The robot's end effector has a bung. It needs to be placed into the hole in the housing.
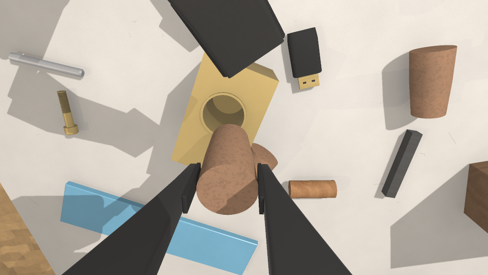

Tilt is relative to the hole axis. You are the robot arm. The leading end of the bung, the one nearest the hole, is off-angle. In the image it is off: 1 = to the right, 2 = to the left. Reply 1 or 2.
2
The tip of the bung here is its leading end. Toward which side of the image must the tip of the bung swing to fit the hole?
Right
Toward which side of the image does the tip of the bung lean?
Left
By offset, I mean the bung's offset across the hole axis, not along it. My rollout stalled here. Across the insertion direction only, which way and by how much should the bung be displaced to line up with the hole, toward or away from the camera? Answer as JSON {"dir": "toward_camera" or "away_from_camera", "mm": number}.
{"dir": "toward_camera", "mm": 9.5}
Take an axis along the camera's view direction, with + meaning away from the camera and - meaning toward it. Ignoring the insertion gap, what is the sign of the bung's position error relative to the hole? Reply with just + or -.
+
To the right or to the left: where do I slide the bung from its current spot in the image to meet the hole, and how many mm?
To the left, 7.0 mm
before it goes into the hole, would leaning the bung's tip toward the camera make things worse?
yes
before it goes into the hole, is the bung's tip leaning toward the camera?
yes
